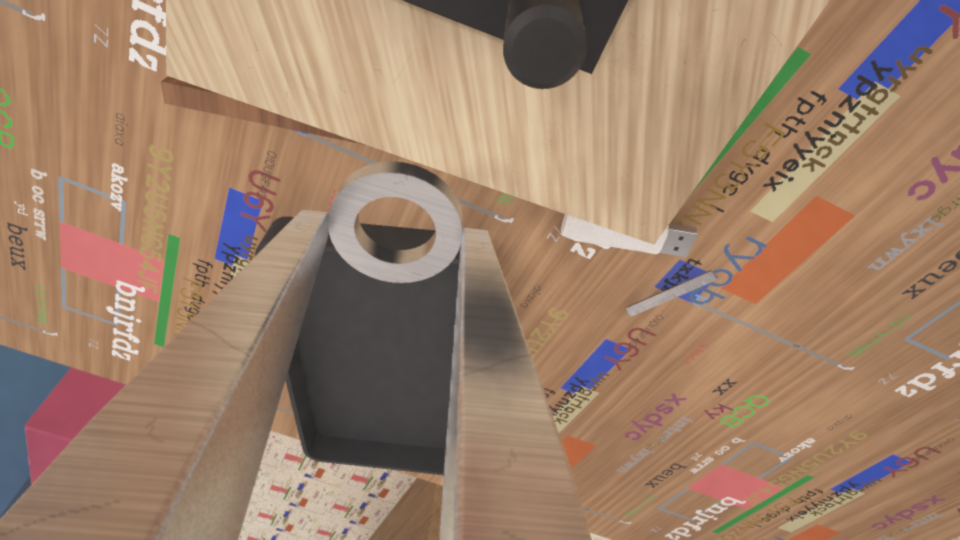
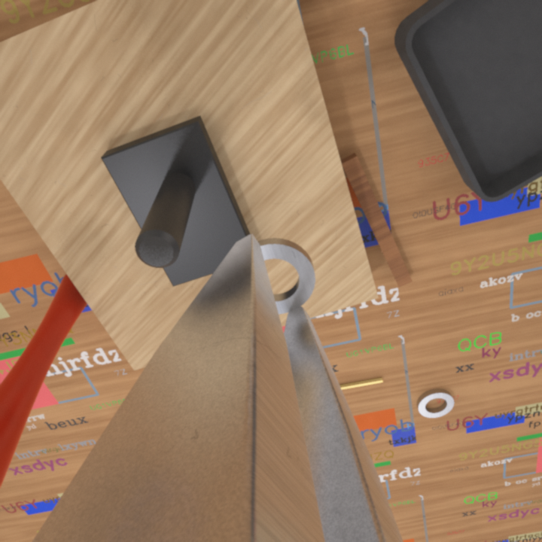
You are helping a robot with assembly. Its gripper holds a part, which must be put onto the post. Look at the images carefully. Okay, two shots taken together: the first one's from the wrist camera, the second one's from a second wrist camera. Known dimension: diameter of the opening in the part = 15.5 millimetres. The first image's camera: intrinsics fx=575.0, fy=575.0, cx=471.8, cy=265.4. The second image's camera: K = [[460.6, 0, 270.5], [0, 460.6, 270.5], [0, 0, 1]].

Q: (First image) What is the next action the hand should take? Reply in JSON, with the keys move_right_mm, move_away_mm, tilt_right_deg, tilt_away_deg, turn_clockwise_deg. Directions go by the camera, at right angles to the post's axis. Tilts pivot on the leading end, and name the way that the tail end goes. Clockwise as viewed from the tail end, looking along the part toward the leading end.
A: {"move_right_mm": 20.5, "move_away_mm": -33.5, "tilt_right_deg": -4, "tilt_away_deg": 2, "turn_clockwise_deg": 0}
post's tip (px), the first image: [544, 52]
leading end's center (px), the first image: [398, 218]
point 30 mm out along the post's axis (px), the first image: [546, 130]
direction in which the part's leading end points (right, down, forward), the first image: [0.02, -0.63, 0.78]
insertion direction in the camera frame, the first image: [0.09, -0.64, 0.77]
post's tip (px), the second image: [156, 251]
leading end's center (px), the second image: [274, 273]
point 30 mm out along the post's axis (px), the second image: [137, 304]
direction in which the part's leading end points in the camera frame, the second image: [0.02, -0.49, 0.87]
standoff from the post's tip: 11 mm
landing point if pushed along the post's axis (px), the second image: [273, 255]
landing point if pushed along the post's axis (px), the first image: [408, 187]
